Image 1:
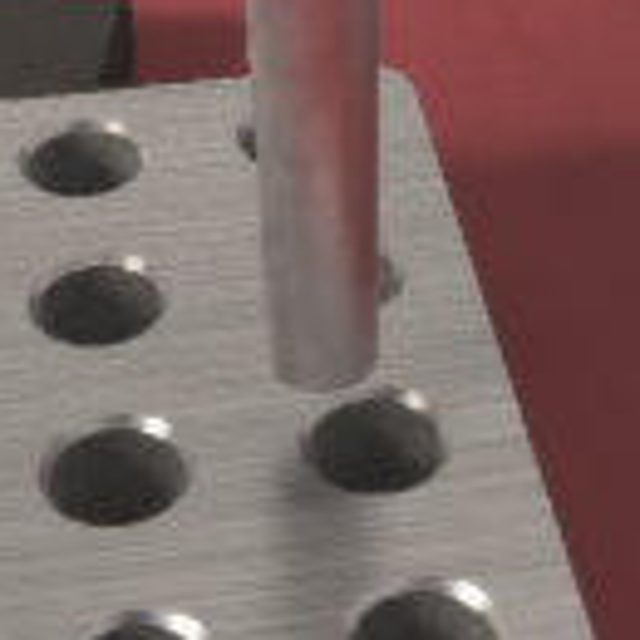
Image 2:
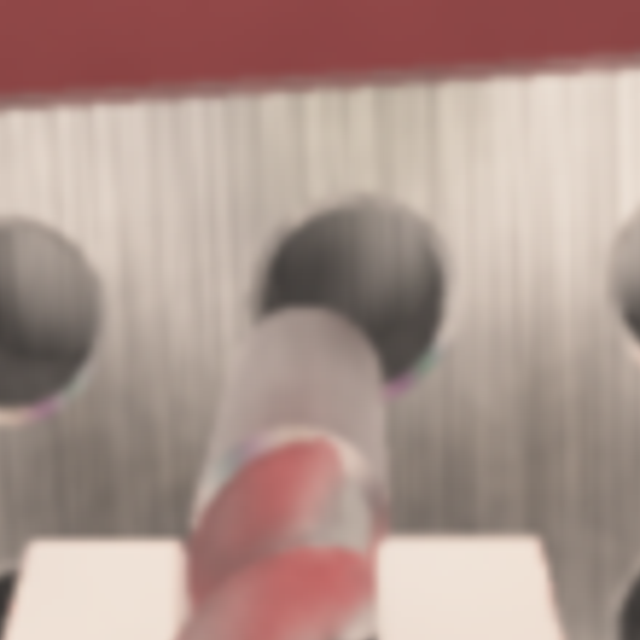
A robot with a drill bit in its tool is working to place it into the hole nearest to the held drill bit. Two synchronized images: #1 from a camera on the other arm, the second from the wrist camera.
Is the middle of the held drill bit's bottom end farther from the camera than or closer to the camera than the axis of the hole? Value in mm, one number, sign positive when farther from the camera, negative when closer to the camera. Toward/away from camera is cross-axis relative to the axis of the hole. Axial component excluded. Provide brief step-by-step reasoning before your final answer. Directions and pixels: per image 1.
Leading end at (323, 362), hole at (375, 439)
Gap along the axis ≈ 8.2 mm
Pushed straight in, it lands at (324, 418)
Its miss has a component of 20.2 px farther from the camera
Scale that way ≈ 6.61 px/mm
Offset = 20.2 / 6.61 = 3.1 mm
Answer: +3.1
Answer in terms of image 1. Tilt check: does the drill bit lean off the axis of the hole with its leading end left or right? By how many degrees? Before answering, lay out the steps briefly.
Leading end at (323, 362)
30 mm back along its center line: (316, 123)
If it were straight, that would be at (320, 123)
The difference has a component of 4.4 px left
At about 10.86 px/mm, that's 4.4 / 10.86 = 0.4 mm
Its rear end leans asin(0.4 / 30) = 1° that way, so its leading end points right
Answer: Right, 1 degree
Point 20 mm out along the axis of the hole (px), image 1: (377, 295)
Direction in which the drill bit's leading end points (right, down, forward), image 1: [0.03, 0.68, 0.73]
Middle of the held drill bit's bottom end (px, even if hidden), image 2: (304, 381)
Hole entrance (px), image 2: (353, 300)
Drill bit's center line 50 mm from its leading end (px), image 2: (292, 516)
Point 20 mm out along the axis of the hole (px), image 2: (354, 334)
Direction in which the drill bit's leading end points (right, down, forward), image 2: [0.10, -0.33, 0.94]
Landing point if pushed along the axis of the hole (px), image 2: (306, 366)
